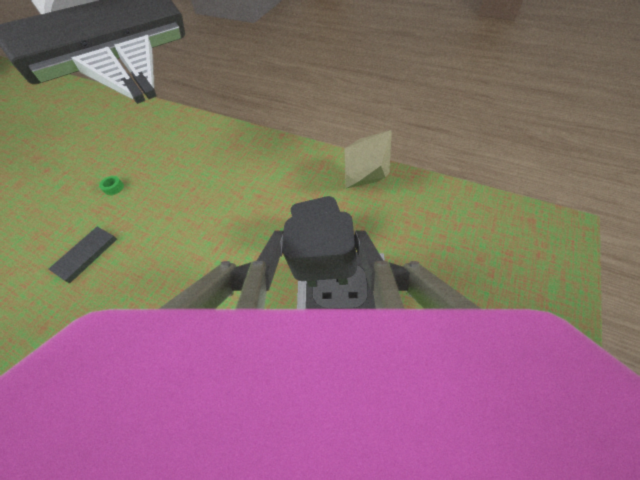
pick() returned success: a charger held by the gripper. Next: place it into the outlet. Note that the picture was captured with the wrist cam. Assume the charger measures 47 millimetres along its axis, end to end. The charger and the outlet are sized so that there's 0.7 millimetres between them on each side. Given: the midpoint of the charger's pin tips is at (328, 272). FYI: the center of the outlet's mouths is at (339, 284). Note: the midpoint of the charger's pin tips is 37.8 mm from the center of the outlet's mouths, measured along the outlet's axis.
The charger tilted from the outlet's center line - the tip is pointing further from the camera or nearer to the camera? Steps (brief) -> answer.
Tip at (328, 272)
30 mm back along its center line: (321, 249)
If it were straight, that would be at (326, 251)
The difference has a component of 2.3 px further from the camera
At about 1.31 px/mm, that's 2.3 / 1.31 = 1.8 mm
Its top leans asin(1.8 / 30) = 3° that way, so its tip points nearer to the camera
Answer: nearer
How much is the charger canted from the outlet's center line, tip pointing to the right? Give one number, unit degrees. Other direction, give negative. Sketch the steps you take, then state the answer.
Tip at (328, 272)
30 mm back along its center line: (321, 249)
If it were straight, that would be at (326, 251)
The difference has a component of 4.8 px to the left
At about 1.53 px/mm, that's 4.8 / 1.53 = 3.1 mm
Its top leans asin(3.1 / 30) = 6° that way, so its tip points to the right
Answer: +6
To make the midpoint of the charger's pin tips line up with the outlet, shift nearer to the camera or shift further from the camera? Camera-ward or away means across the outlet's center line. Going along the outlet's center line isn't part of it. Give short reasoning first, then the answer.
Tip at (328, 272), outlet at (339, 284)
Gap along the axis ≈ 37.8 mm
Pushed straight in, it lands at (329, 292)
Its miss has a component of 7.7 px nearer to the camera
Scale that way ≈ 1.1 px/mm
Offset = 7.7 / 1.1 = 7.0 mm
Answer: further
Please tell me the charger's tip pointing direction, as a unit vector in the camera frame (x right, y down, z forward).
[0.16, 0.59, 0.79]
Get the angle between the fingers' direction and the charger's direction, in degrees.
56°
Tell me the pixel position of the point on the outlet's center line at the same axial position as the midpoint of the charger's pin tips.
(339, 263)
